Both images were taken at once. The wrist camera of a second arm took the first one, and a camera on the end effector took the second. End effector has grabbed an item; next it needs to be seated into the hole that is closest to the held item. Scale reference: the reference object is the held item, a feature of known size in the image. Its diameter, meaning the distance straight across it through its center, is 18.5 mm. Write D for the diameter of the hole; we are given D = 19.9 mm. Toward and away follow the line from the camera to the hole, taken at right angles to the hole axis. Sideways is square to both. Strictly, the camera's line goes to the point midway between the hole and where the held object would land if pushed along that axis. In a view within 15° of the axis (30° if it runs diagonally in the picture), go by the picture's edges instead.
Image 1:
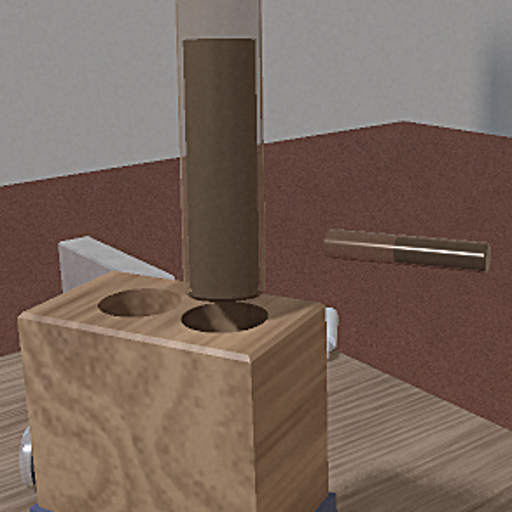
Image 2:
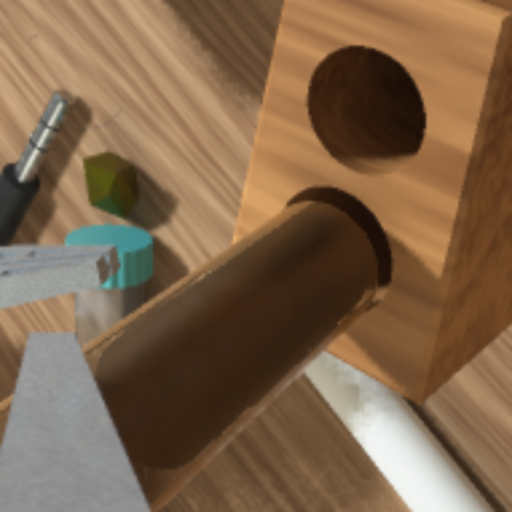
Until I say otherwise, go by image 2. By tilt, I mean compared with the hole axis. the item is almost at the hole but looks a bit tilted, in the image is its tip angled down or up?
its tip is angled up.
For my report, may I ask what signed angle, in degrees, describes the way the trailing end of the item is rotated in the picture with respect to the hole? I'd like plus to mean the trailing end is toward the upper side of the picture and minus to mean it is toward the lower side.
-3.4°
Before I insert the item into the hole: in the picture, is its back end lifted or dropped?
Dropped
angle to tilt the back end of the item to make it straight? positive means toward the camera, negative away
-5.7°
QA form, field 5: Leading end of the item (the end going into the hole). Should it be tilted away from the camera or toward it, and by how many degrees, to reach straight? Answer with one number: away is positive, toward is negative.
-5.7°
